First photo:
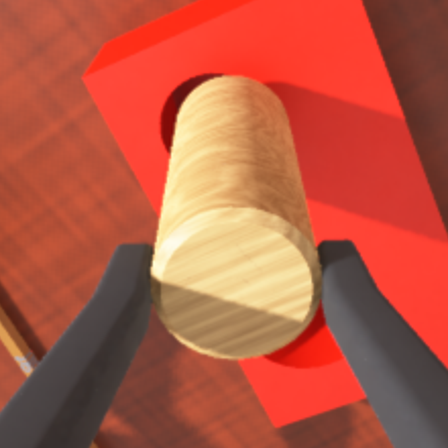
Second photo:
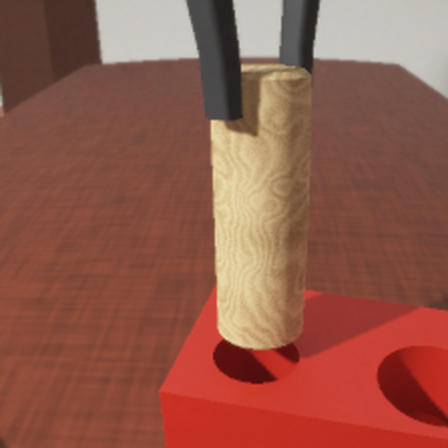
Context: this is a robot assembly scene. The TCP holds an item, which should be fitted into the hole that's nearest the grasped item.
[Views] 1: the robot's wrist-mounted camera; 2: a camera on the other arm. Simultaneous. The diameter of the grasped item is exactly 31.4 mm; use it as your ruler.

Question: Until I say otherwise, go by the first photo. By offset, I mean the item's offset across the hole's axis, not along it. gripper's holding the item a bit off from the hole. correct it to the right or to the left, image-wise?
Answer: to the left
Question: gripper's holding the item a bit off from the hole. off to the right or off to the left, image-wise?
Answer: to the right
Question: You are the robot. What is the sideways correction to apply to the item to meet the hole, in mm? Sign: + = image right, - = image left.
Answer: -4.9 mm
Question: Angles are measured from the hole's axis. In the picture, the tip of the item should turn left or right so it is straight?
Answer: right
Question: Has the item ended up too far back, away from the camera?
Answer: No
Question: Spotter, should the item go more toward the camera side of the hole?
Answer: No
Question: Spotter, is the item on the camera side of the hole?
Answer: Yes
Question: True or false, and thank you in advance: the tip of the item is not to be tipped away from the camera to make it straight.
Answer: True
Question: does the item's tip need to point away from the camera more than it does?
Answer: no
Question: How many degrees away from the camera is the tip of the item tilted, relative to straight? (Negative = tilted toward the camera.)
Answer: 2.9°
